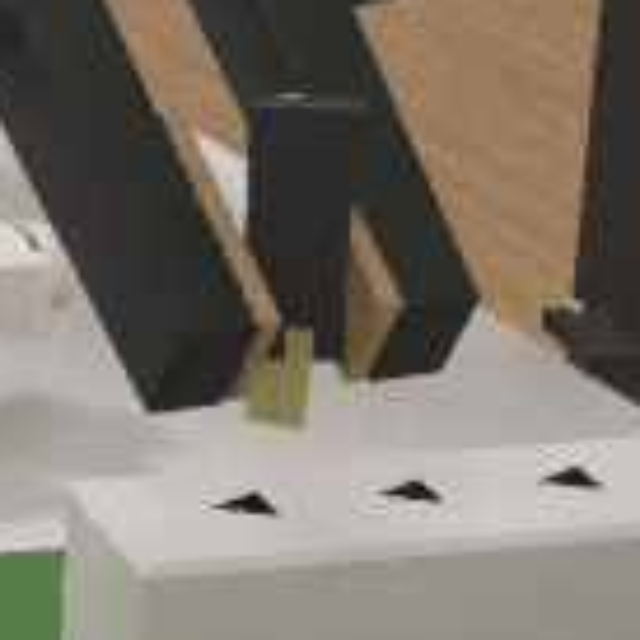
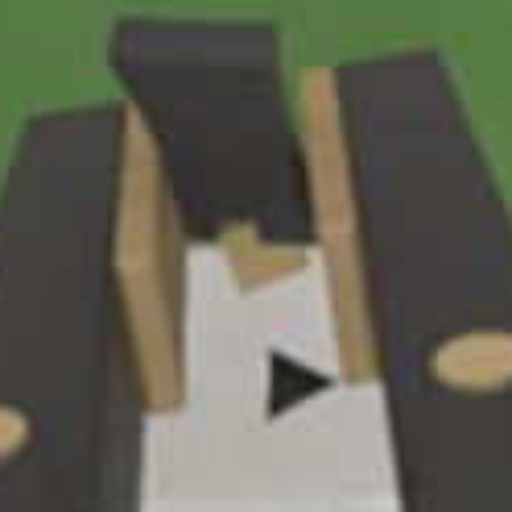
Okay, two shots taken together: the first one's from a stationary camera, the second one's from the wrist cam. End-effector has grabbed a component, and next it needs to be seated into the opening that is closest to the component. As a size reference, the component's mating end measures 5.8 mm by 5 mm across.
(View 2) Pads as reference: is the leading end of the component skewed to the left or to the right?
right

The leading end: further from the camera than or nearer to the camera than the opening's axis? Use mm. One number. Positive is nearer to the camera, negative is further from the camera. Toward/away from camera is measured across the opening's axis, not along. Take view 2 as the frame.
-5.0
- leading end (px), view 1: (279, 420)
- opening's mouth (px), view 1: (249, 505)
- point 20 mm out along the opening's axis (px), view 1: (261, 299)
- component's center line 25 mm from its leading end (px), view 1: (305, 152)
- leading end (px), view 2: (269, 264)
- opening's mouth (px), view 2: (292, 383)
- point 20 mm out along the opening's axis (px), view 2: (256, 261)
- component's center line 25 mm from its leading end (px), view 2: (204, 79)
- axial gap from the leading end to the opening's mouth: 10.1 mm
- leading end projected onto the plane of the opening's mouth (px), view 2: (286, 325)
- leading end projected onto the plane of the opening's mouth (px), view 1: (273, 524)
